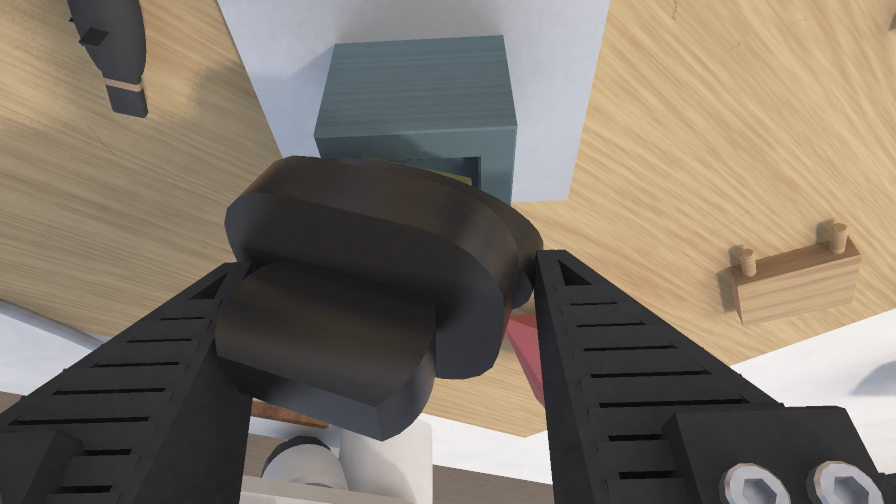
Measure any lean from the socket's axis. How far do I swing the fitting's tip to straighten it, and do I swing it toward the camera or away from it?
6°, toward the camera
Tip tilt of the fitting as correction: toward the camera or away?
As correction, the tip should be tilted 6° toward the camera.
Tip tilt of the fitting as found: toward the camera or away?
As found, the tip is tilted 6° away from the camera.
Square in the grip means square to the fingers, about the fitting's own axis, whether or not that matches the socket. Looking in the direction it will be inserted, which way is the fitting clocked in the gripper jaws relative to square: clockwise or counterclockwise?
Clockwise
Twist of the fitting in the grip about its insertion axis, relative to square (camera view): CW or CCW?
CW
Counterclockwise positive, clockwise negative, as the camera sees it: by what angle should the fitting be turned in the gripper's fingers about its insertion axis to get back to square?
4°
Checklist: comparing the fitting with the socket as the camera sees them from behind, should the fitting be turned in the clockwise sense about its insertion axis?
No
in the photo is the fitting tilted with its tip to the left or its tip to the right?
right
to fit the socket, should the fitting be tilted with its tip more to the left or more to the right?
left
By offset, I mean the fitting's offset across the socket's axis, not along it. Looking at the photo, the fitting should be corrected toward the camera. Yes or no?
No
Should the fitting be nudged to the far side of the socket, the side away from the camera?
Yes
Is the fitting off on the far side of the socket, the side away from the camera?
No
